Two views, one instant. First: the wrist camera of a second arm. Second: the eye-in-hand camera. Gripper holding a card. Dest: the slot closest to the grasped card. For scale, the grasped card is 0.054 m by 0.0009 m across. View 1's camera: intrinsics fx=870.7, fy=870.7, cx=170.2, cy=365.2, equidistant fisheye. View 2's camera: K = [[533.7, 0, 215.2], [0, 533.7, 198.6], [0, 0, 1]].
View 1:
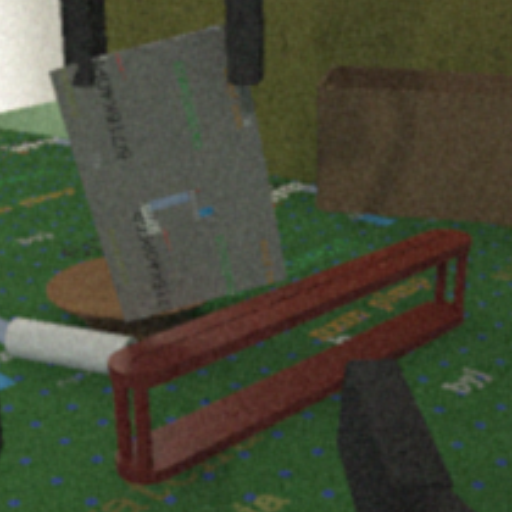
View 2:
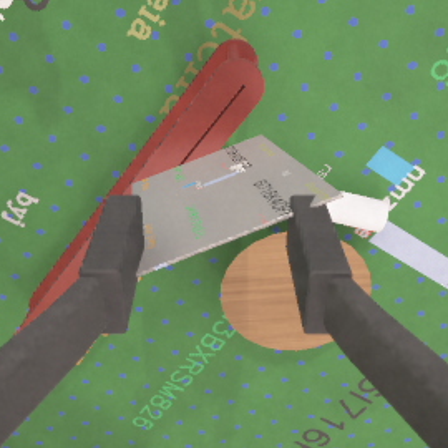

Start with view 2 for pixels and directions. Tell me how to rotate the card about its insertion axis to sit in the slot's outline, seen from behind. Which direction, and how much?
Counterclockwise, 34 degrees

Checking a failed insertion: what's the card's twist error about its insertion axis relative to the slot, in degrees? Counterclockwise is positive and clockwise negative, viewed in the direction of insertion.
-34°

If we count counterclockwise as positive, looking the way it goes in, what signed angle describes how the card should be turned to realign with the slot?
34°

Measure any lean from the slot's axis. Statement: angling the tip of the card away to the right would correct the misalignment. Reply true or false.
true

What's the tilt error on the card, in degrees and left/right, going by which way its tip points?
8° left

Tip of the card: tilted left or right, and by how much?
Left by 8°

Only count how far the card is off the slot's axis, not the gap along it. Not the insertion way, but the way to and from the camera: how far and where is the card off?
5.5 mm too far from the camera

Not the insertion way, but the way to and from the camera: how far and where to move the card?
5.5 mm closer to the camera

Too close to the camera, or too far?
Too far.

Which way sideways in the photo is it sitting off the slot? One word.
left

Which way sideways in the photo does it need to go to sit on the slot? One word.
right

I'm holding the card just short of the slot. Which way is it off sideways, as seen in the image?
Left.

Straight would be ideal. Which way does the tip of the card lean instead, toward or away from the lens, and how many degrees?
Away from the lens, 12°

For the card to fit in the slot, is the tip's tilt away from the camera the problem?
Yes

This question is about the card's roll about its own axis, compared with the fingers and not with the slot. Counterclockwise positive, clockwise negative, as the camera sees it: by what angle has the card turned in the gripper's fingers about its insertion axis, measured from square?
20°

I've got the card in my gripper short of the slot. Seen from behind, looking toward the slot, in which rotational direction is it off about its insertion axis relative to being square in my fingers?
Counter-clockwise

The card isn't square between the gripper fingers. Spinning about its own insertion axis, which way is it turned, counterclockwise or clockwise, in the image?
counterclockwise
